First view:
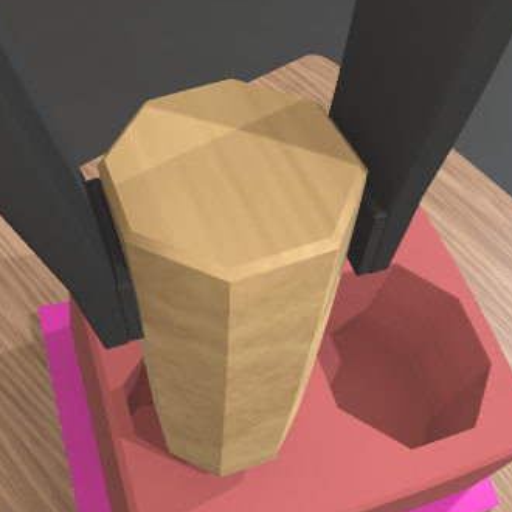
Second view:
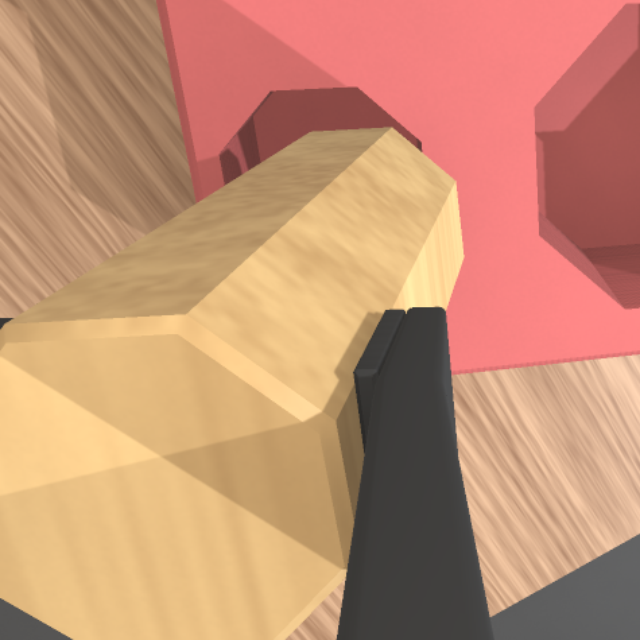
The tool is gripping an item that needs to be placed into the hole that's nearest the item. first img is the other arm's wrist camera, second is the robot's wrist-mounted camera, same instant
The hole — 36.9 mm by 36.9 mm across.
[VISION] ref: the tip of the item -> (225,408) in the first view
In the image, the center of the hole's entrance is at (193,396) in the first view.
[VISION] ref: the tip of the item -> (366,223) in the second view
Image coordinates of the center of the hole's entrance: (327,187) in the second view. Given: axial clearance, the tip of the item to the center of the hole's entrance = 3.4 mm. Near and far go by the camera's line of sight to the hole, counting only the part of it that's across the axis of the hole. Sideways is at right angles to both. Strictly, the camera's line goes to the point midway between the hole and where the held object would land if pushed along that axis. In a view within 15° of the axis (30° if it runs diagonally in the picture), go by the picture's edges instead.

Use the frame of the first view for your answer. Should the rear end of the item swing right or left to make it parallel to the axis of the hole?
right
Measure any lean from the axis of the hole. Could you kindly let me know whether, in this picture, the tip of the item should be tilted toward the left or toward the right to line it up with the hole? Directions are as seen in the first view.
The tip should be tilted toward the left.
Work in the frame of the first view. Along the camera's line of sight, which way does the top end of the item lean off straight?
Toward the camera
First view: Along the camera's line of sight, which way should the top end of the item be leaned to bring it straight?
Away from the camera
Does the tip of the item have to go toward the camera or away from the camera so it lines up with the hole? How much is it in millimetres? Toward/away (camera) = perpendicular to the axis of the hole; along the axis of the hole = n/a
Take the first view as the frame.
away, 1.0 mm
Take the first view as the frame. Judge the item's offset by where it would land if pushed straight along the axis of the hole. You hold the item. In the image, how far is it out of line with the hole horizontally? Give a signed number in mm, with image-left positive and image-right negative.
-9.3 mm
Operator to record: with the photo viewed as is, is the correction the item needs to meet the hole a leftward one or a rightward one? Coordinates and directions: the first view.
Leftward
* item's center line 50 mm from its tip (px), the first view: (230,315)
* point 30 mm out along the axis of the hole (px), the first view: (213,342)
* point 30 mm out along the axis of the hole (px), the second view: (316,231)
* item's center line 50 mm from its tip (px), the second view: (289,323)
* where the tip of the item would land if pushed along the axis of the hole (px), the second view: (367,218)
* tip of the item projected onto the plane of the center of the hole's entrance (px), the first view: (223,413)
